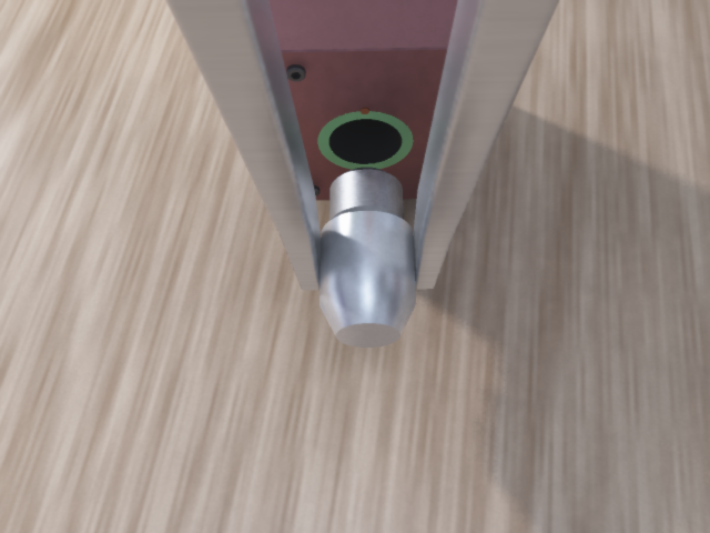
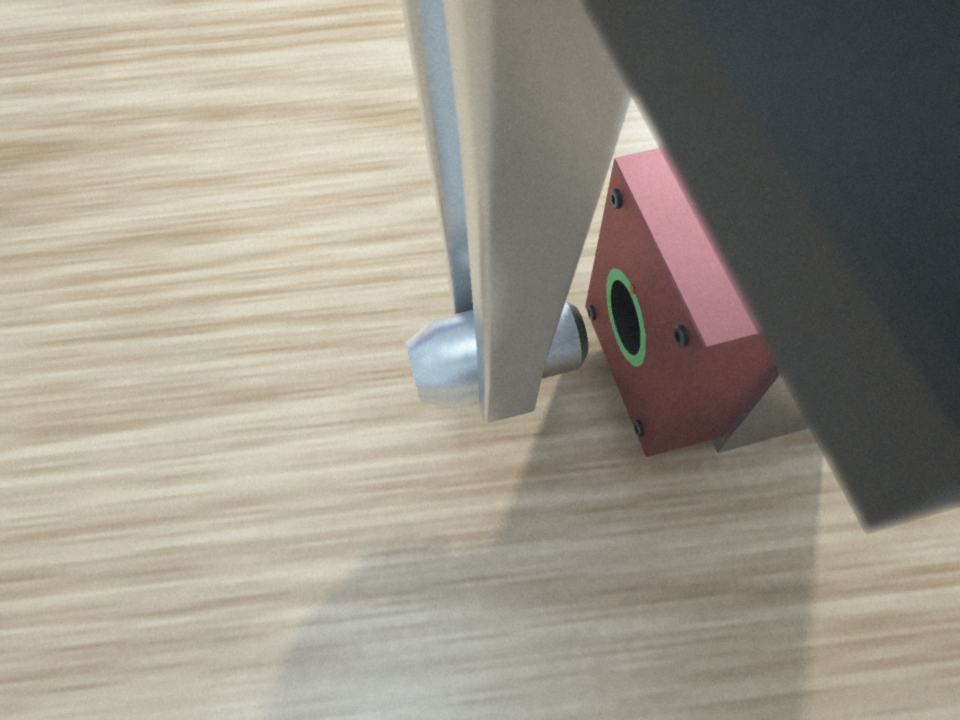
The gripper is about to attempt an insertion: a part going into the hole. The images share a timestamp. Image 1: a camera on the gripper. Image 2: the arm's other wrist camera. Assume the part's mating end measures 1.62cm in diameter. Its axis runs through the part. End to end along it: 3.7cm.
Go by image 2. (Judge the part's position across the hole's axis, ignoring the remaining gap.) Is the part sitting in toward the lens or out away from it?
out
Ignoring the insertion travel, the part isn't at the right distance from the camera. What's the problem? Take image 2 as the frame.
It's too far from the camera.
